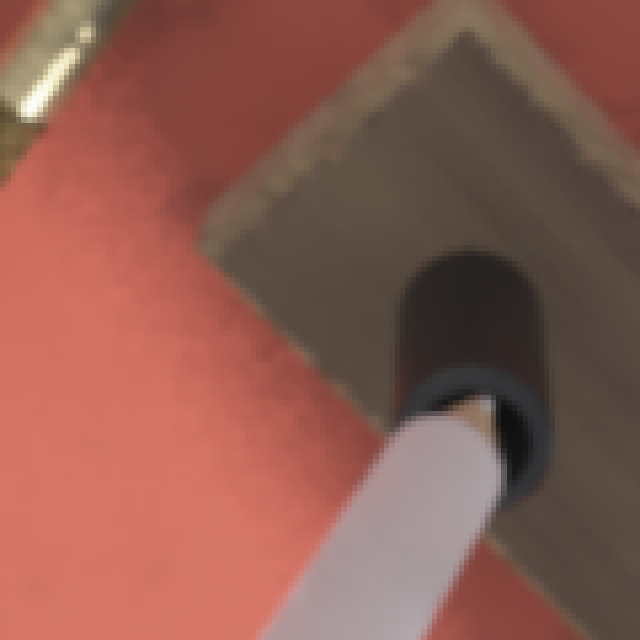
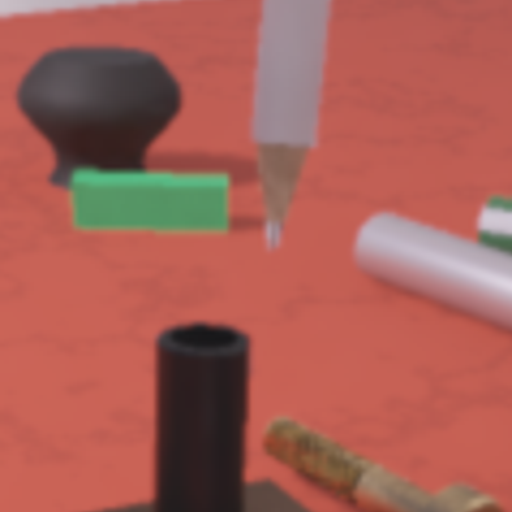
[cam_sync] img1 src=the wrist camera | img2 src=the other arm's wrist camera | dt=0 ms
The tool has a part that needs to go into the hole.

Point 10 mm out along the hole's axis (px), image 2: [206, 265]
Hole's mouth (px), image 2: [204, 336]
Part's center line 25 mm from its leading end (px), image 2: [292, 48]
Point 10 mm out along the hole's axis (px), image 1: [474, 495]
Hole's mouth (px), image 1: [472, 445]
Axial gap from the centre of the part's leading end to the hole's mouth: 13.3 mm

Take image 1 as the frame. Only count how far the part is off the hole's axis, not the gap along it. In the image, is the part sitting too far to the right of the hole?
Yes

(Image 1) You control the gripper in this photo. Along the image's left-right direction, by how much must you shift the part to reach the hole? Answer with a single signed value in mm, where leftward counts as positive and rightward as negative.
+1.0 mm
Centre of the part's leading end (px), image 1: [484, 401]
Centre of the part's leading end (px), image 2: [272, 249]
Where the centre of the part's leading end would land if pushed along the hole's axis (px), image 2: [267, 346]
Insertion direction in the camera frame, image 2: [-0.02, 0.89, 0.45]

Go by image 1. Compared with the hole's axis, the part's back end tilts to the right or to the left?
Left

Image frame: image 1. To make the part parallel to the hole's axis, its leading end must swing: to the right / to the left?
Left

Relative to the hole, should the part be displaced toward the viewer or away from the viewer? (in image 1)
Away from the viewer
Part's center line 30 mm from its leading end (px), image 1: [380, 574]
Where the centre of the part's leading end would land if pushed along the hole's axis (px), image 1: [482, 339]
